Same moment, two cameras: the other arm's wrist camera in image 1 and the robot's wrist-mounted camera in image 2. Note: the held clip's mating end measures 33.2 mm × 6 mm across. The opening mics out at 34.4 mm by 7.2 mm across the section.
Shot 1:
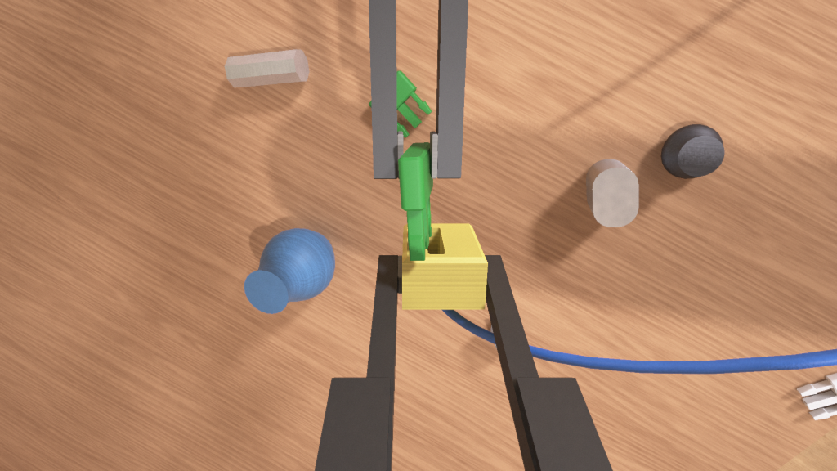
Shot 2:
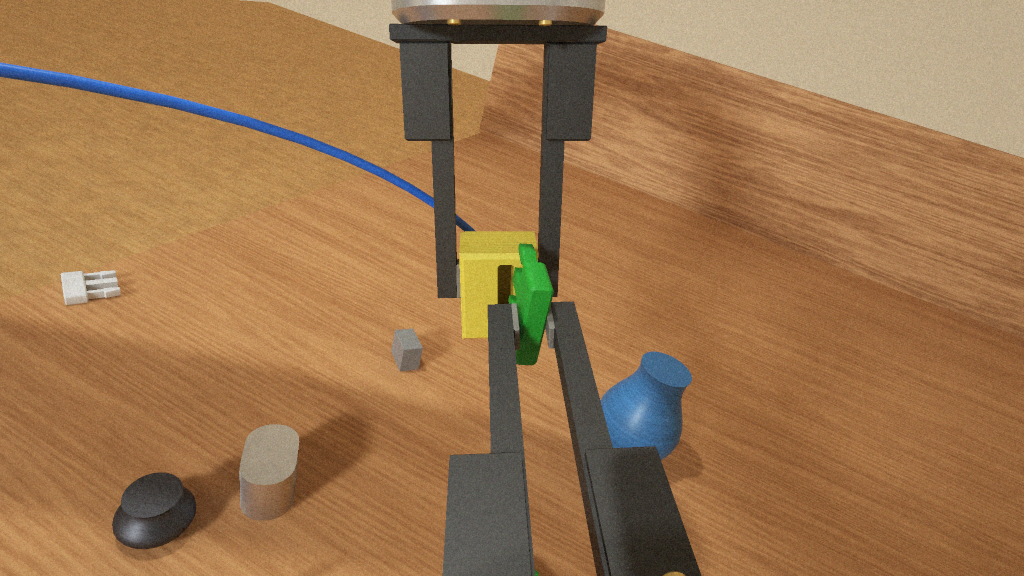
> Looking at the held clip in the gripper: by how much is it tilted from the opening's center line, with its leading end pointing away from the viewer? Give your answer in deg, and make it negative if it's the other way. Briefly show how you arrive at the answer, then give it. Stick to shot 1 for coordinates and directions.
Leading end at (421, 246)
30 mm back along its center line: (417, 176)
If it were straight, that would be at (422, 176)
The difference has a component of 0.0 px toward the viewer
At about 0.54 px/mm, that's 0.0 / 0.54 = 0.0 mm
Its rear end leans asin(0.0 / 30) = 0° that way
So: 0
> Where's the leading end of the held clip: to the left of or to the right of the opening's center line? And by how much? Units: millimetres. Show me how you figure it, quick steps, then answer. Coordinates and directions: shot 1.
Leading end at (421, 246), opening at (434, 239)
Gap along the axis ≈ 2.1 mm
Pushed straight in, it lands at (421, 251)
Its miss has a component of 12.9 px to the left
Scale that way ≈ 2.3 px/mm
Offset = 12.9 / 2.3 = 5.6 mm
So: 5.6 mm left
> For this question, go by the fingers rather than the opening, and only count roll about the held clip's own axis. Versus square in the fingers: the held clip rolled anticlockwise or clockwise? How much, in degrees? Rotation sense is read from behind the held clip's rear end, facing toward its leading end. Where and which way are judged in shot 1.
10° clockwise
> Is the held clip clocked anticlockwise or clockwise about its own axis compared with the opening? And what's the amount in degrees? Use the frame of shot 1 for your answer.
8° clockwise
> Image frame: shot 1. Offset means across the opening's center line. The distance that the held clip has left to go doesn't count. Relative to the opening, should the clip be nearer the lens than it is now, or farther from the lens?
Farther
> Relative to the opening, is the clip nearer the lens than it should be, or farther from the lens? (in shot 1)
Nearer
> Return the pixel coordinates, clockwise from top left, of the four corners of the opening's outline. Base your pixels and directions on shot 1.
(425, 227), (440, 227), (445, 254), (428, 254)
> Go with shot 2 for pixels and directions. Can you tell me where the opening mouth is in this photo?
(505, 297)
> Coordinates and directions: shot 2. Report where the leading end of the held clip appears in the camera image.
(520, 273)
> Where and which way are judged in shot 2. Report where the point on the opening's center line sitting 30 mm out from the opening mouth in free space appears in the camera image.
(508, 338)
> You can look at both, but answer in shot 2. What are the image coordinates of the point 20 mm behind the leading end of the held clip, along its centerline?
(526, 298)
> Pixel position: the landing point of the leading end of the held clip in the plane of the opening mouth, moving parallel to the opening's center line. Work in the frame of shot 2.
(519, 271)
